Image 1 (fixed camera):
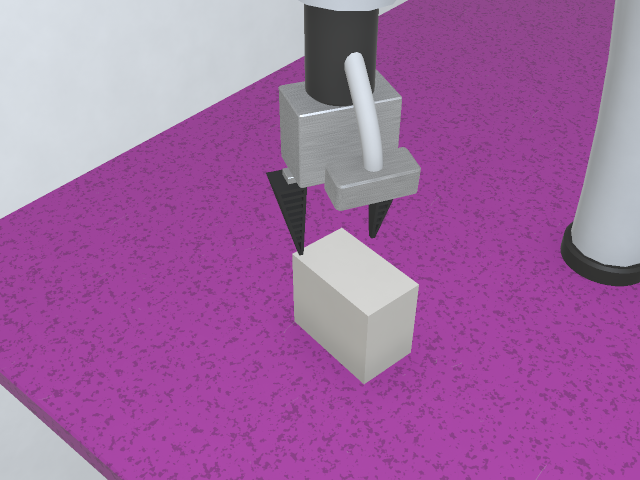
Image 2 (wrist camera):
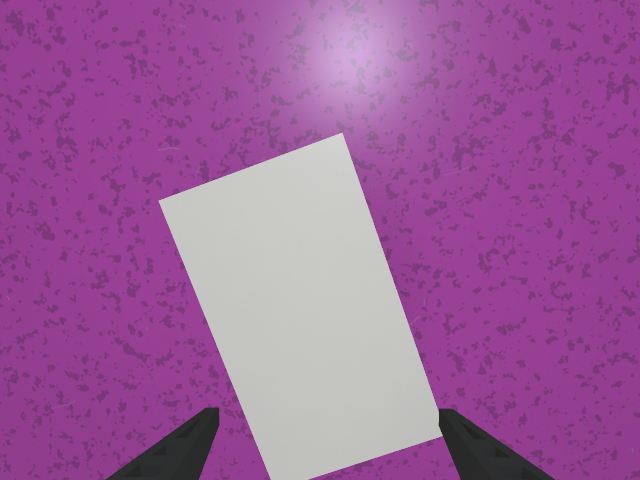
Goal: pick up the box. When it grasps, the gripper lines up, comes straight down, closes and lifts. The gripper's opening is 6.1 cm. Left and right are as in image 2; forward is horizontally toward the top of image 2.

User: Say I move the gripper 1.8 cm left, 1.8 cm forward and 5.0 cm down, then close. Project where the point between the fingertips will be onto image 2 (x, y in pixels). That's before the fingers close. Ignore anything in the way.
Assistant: [284, 302]

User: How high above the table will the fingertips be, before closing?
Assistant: 4.2 cm

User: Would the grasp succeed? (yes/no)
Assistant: no
